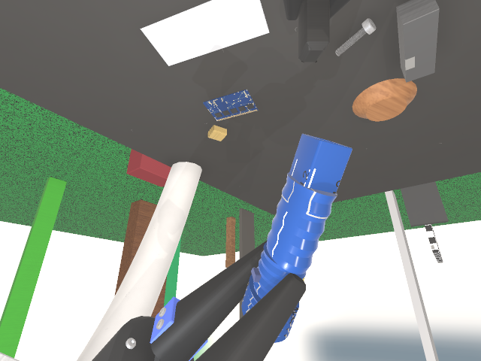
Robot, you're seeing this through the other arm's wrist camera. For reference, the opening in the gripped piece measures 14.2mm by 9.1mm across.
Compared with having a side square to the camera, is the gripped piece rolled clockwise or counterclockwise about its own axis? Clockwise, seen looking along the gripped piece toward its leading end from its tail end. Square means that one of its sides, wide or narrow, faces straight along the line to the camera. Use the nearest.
clockwise
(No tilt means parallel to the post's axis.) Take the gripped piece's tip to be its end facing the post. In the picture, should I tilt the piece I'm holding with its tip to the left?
Yes
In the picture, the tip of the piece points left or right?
right
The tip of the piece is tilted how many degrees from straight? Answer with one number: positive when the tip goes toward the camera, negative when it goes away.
+9°
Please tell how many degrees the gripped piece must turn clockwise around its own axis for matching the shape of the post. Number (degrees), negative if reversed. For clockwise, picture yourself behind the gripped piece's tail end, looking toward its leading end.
-10
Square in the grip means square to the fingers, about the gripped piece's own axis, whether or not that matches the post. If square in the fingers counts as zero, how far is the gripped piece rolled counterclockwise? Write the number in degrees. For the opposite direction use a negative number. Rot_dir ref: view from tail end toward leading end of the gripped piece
0
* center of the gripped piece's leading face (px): (325, 140)
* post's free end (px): (313, 56)
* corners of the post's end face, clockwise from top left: (308, 49), (326, 49), (316, 63), (301, 63)
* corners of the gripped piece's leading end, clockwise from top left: (301, 133), (329, 140), (353, 148), (320, 139)
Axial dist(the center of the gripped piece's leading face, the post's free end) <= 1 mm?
no
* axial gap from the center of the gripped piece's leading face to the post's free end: 30 mm
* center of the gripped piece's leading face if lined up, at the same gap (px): (312, 140)
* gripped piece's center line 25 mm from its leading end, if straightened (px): (325, 209)
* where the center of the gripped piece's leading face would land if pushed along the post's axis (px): (325, 56)
